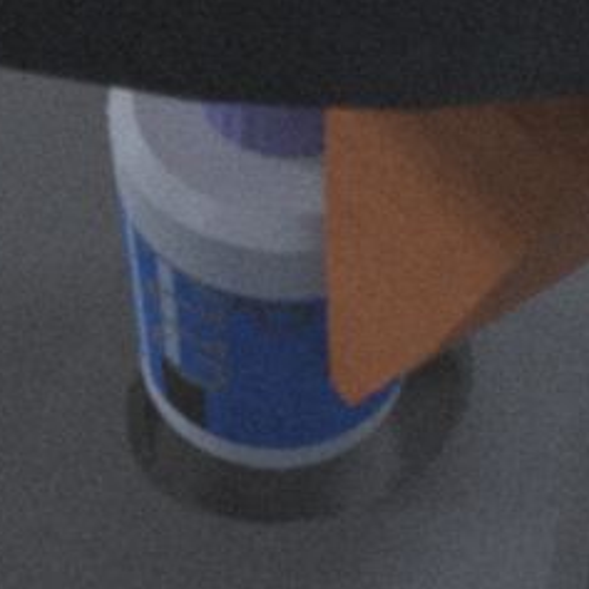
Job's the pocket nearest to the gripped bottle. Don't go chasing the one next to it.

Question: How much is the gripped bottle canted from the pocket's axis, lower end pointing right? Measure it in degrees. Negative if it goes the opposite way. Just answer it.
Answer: -10

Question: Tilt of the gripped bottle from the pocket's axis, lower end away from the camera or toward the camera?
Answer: Away
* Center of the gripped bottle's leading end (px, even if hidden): (273, 353)
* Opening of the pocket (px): (295, 381)
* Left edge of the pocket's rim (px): (140, 428)
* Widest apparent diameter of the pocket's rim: 326 px
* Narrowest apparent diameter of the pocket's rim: 231 px
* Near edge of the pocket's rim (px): (333, 504)
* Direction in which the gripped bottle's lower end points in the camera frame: [-0.01, 0.54, 0.84]
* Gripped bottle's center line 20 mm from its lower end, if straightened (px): (231, 217)
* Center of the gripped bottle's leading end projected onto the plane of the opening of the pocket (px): (283, 387)
